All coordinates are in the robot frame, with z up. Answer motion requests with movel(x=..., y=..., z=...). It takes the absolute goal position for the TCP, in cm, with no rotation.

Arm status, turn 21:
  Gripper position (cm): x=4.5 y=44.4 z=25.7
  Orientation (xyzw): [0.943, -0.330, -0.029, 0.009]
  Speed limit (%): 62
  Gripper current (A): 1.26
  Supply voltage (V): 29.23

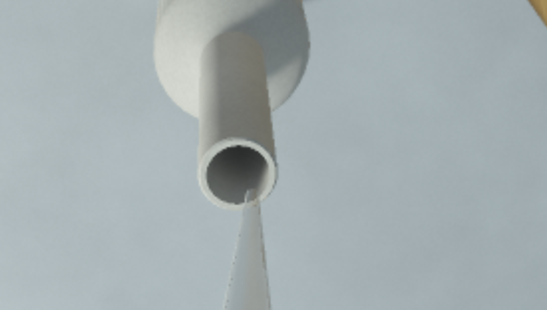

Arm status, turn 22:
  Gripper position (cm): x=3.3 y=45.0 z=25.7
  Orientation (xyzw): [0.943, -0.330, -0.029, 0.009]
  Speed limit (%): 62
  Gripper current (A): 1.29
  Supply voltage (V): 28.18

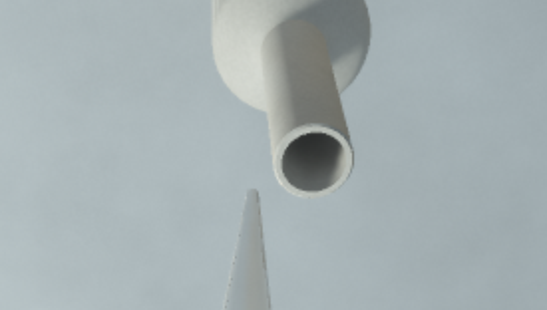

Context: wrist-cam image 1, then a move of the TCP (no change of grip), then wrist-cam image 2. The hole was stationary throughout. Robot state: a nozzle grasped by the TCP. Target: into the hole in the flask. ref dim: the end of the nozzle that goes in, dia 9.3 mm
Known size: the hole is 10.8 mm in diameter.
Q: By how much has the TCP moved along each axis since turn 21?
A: x=-1.2 y=0.6 z=0.0

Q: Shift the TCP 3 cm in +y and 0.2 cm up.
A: movel(x=3.3, y=48.0, z=25.9)
